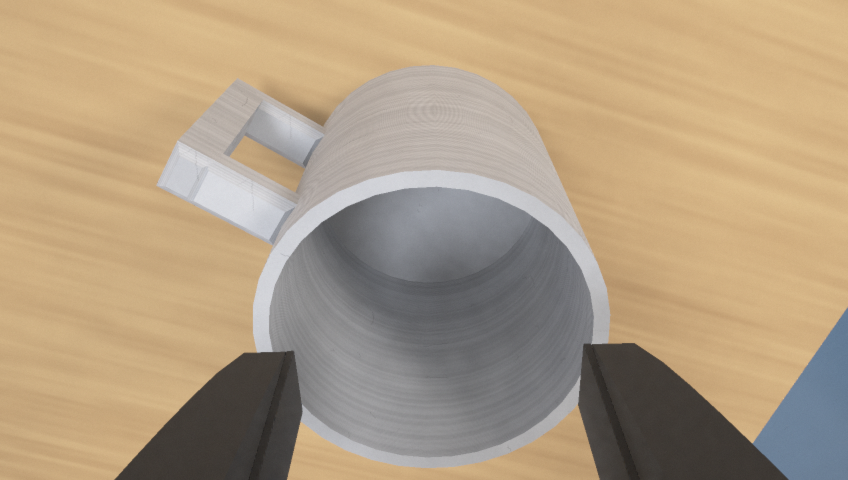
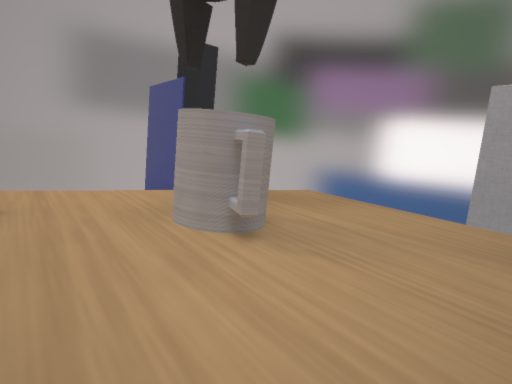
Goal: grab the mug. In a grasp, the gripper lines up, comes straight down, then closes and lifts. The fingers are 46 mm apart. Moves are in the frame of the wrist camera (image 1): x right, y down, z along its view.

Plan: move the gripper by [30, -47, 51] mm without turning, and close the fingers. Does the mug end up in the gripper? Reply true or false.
false
